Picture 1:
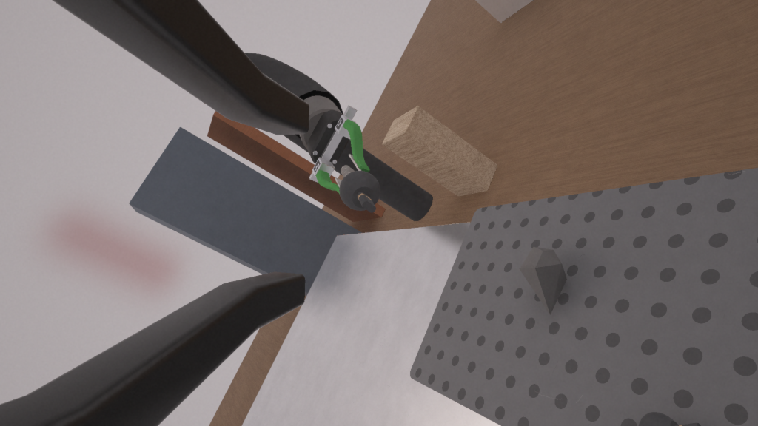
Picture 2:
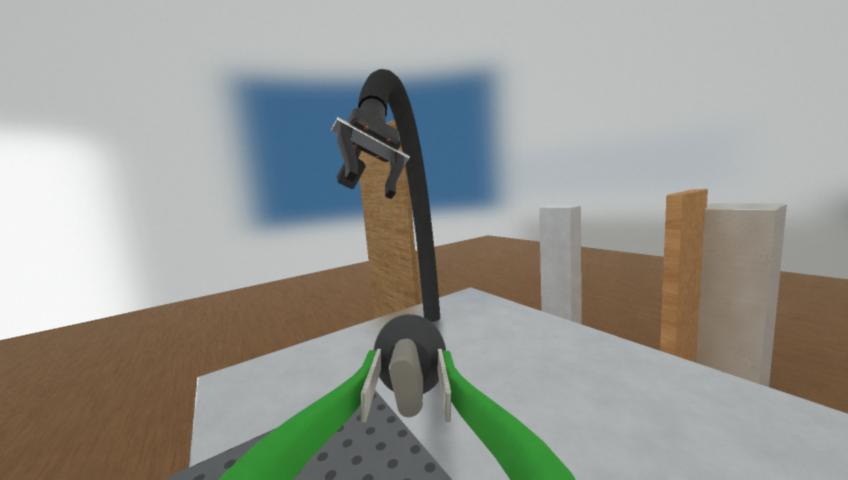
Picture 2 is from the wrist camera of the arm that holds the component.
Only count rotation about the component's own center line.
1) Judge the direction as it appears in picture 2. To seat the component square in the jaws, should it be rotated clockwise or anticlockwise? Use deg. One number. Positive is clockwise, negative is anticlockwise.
14
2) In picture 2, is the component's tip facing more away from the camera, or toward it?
Away
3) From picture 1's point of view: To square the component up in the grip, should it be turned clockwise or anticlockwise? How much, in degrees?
Anticlockwise, 14°
